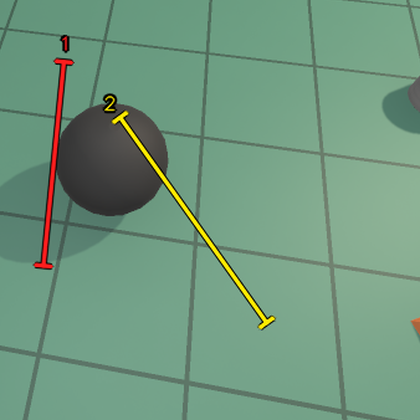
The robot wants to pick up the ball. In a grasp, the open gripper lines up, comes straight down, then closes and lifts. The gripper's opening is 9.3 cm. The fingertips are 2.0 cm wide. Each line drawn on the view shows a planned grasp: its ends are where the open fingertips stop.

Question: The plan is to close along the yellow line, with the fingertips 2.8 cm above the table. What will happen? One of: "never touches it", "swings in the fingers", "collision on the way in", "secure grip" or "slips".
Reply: collision on the way in
